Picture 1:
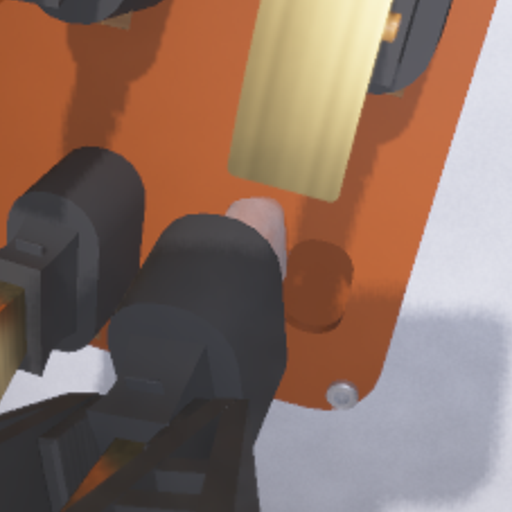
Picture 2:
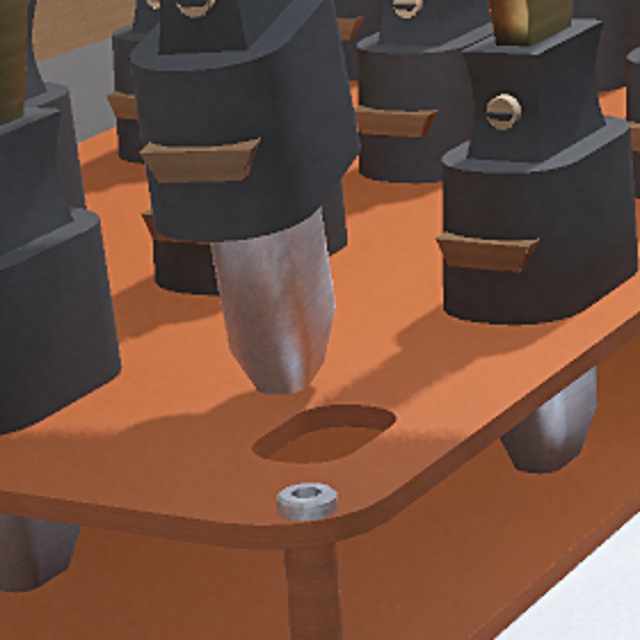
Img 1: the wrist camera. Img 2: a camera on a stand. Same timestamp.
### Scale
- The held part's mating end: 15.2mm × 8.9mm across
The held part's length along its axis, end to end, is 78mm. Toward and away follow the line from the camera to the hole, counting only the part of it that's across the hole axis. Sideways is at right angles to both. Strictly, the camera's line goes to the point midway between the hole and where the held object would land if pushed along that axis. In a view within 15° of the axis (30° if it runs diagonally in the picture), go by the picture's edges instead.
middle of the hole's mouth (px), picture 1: (315, 288)
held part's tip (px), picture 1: (266, 225)
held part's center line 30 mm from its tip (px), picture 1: (201, 353)
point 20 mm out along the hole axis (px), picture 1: (289, 357)
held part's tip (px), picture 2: (290, 373)
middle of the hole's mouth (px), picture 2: (324, 433)
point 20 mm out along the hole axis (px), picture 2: (311, 238)
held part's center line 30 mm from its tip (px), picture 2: (244, 98)
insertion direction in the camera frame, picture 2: [0.07, 0.91, 0.42]
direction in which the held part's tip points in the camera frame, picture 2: [0.15, 0.85, 0.51]
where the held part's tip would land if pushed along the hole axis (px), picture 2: (292, 392)
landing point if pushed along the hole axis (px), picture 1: (270, 219)

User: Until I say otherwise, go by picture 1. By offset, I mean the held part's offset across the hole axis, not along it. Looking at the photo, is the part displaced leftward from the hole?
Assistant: Yes

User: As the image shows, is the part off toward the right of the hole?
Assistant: No

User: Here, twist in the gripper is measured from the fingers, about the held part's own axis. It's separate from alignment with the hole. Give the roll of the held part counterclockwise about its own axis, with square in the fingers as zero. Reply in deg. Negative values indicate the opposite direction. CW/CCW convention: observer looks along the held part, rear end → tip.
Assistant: -5.5

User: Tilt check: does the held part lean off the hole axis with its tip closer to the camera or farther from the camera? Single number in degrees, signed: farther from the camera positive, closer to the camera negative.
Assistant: -7.8

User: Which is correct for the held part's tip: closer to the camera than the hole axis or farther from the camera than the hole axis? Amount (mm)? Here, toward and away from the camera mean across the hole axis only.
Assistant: closer, 7.8 mm

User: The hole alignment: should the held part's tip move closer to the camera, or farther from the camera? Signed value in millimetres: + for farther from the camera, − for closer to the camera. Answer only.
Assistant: +7.8

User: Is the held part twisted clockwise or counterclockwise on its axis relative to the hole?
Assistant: counterclockwise

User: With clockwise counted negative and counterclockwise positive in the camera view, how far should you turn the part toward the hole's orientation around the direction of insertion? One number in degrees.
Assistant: -11.5°

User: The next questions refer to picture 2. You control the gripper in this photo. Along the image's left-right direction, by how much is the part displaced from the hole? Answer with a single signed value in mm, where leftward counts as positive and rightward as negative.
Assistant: +3.0 mm
